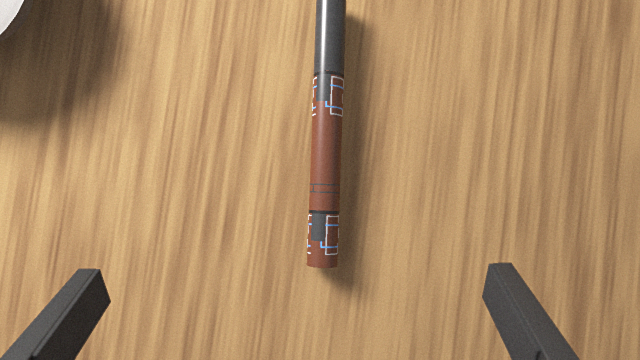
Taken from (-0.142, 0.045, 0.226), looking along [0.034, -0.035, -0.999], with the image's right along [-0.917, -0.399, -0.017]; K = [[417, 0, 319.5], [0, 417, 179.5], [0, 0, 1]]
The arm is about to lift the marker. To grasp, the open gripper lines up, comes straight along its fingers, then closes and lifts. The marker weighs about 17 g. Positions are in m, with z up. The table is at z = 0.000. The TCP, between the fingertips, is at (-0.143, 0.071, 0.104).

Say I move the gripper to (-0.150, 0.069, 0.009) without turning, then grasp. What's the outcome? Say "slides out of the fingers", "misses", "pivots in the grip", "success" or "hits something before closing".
success
